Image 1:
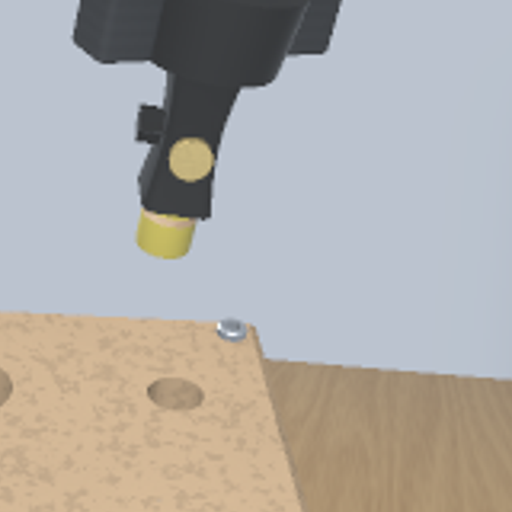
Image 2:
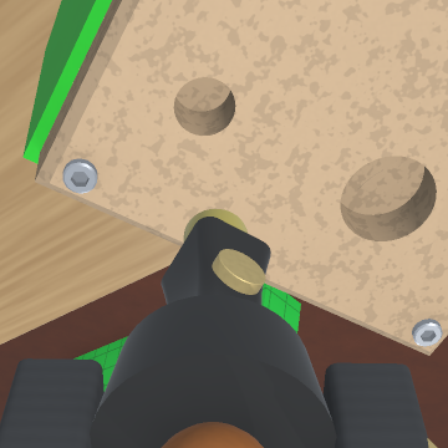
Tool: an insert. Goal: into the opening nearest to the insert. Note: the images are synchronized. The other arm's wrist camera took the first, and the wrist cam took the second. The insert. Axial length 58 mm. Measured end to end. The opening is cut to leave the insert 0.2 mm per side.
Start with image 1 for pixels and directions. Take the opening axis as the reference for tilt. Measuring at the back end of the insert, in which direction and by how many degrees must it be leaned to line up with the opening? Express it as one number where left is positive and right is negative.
+5°
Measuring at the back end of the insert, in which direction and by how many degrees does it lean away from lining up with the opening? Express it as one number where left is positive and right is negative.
-5°
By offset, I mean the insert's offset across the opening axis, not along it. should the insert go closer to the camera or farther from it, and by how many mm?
closer to the camera, 6 mm
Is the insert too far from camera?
Yes
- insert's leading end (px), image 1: (162, 245)
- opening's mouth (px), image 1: (175, 393)
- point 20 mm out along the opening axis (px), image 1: (191, 287)
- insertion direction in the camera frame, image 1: [-0.17, 0.86, 0.47]
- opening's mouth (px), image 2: (204, 107)
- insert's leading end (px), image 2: (215, 236)
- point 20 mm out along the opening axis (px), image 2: (212, 171)
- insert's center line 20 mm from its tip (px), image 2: (214, 317)
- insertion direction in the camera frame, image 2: [-0.07, -0.64, 0.76]
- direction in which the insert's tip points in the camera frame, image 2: [0.00, -0.60, 0.80]
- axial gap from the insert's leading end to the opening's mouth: 23 mm
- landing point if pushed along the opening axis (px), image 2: (207, 156)
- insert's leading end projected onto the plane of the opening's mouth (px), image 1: (146, 368)
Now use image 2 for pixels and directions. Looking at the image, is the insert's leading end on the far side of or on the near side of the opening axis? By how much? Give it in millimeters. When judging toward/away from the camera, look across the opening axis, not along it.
far side, 8 mm
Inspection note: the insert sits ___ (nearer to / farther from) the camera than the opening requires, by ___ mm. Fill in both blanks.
Farther from, 8 mm
